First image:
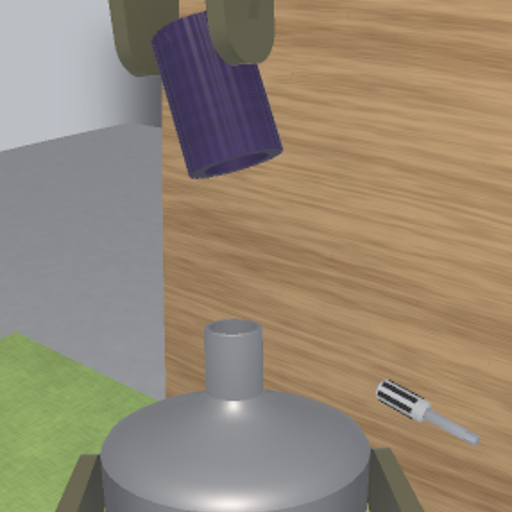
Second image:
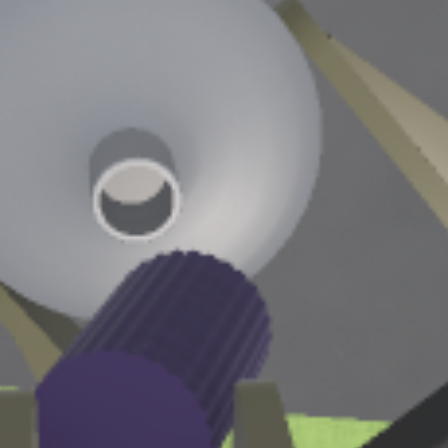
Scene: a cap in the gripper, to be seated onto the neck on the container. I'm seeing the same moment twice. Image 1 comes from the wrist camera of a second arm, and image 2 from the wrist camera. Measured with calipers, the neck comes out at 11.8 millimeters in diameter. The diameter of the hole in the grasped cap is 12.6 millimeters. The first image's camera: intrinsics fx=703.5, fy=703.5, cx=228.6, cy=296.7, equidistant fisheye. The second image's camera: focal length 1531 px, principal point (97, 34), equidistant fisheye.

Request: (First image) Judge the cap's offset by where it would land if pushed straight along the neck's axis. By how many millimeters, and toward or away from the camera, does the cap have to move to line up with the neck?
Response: 5.4 mm away from the camera.

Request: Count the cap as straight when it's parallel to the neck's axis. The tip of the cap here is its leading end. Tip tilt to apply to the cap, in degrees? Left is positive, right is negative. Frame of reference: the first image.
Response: +14.9°

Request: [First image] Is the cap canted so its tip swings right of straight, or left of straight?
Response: Right

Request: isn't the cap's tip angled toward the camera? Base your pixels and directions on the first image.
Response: yes
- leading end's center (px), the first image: (236, 163)
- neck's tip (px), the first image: (233, 326)
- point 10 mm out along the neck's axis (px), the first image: (232, 277)
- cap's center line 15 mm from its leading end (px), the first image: (214, 88)
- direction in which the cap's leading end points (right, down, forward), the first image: [0.27, 0.96, 0.02]
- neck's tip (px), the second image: (136, 201)
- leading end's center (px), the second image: (191, 326)
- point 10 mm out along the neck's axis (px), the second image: (141, 227)
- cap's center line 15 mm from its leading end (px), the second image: (154, 382)
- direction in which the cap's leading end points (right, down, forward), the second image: [0.30, -0.21, 0.93]
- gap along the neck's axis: 32.6 mm
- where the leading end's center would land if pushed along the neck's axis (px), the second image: (169, 226)
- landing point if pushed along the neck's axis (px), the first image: (239, 334)
